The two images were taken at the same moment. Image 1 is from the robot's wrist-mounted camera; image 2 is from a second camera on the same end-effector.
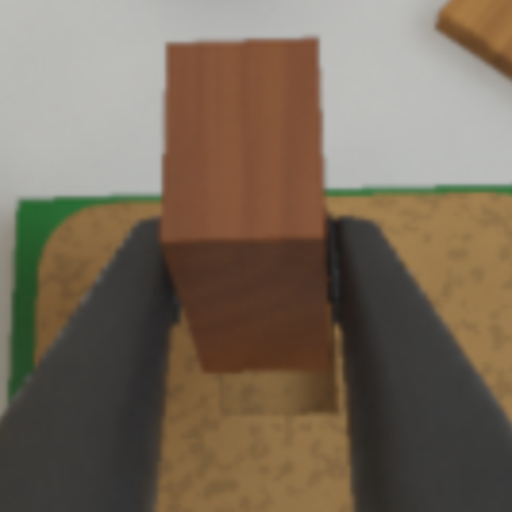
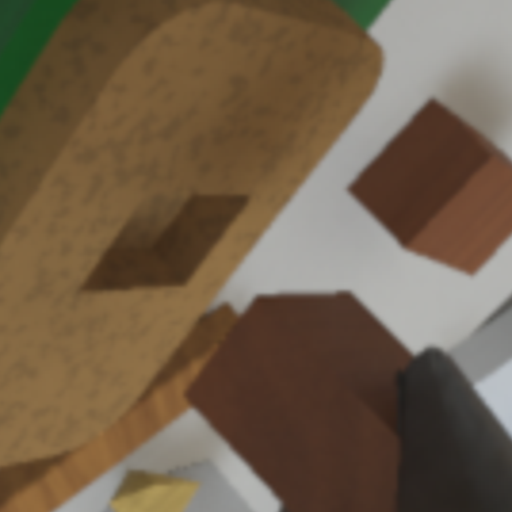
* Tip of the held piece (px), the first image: (266, 288)
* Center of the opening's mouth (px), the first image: (277, 337)
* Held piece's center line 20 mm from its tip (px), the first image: (257, 229)
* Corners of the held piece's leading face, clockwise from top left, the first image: (206, 210), (326, 207), (329, 371), (203, 373)
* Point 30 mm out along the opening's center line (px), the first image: (277, 260)
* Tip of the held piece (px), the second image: (269, 340)
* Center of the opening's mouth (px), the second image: (167, 242)
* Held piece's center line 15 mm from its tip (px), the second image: (348, 422)
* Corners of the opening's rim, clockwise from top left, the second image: (147, 192), (253, 196), (185, 286), (76, 293)
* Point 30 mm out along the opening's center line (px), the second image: (311, 405)
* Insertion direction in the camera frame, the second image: [-0.62, -0.73, 0.28]
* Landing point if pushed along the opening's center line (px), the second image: (174, 233)
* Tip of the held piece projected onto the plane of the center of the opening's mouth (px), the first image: (267, 337)

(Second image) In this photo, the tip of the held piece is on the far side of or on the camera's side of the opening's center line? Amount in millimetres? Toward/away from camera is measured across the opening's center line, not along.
0.7 mm to the camera's side

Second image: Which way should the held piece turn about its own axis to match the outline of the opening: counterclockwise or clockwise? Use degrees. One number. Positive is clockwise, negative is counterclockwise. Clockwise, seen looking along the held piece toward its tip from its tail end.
-1

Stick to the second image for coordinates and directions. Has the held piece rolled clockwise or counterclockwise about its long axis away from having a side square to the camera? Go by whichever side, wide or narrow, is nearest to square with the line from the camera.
Counterclockwise
